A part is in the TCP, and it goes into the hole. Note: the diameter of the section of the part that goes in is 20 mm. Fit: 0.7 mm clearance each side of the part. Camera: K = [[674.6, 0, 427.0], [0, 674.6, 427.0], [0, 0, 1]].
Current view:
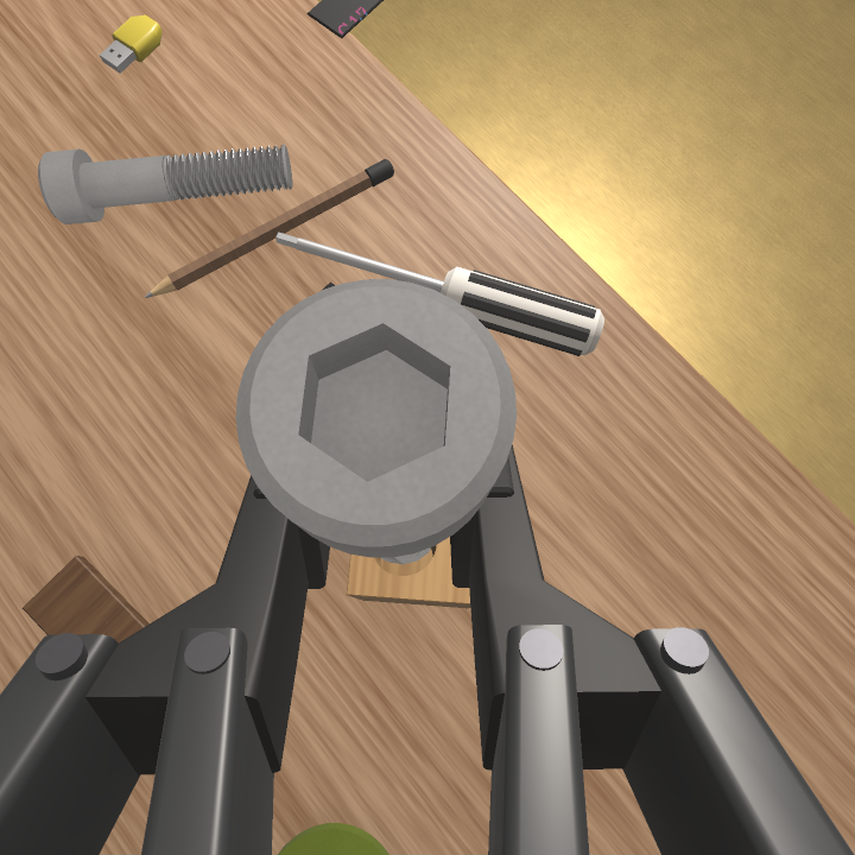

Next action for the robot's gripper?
It's lined up and straight, so push it straight in.
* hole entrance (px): (403, 541)
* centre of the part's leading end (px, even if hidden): (400, 525)
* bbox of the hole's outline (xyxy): [369, 508, 436, 575]
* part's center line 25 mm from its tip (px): (398, 511)
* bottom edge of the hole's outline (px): (402, 575)
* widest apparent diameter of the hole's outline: 68 px
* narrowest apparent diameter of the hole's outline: 67 px
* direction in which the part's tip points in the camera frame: [-0.01, 0.27, 0.96]
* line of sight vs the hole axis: 6 degrees
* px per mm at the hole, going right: 3.2
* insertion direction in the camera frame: [-0.01, 0.27, 0.96]
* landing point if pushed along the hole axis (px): (404, 542)
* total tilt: 0 degrees
